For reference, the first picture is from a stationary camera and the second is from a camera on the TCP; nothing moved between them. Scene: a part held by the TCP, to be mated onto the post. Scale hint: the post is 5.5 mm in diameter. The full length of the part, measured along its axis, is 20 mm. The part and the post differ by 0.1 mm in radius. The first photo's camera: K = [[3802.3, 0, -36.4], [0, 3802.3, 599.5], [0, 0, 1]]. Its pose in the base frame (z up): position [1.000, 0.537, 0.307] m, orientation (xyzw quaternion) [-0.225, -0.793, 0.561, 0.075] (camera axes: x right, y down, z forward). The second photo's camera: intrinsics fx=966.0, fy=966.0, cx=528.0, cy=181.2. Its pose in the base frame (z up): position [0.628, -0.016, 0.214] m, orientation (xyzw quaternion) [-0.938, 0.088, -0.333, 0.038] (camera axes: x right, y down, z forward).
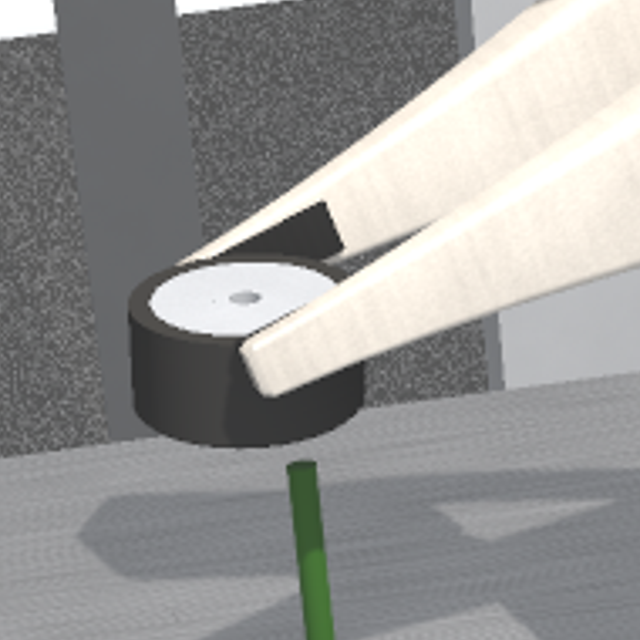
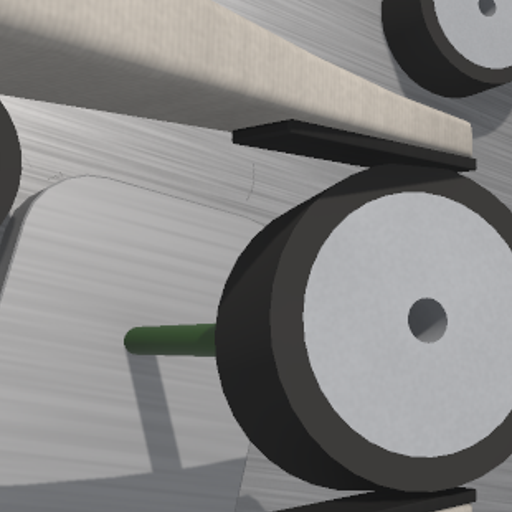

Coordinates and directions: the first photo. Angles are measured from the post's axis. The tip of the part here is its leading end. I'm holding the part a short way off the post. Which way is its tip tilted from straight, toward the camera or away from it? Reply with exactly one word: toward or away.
away
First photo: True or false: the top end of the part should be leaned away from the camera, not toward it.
True
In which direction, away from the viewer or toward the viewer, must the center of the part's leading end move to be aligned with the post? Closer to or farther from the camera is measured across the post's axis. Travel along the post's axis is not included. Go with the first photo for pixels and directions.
away
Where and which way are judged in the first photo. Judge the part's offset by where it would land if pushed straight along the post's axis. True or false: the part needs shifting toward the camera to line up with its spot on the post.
False
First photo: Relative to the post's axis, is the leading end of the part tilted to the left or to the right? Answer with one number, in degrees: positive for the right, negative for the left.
-4
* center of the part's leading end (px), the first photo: [249, 401]
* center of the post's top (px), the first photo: [301, 465]
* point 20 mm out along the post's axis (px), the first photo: [289, 360]
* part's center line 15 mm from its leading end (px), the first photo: [246, 324]
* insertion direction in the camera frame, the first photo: [0.13, 0.92, 0.36]
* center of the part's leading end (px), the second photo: [357, 338]
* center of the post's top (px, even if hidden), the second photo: [262, 339]
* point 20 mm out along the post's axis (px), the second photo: [323, 338]
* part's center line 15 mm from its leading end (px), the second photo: [408, 325]
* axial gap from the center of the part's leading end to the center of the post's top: 13.8 mm
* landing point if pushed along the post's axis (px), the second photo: [314, 338]
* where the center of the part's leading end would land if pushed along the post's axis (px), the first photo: [257, 474]
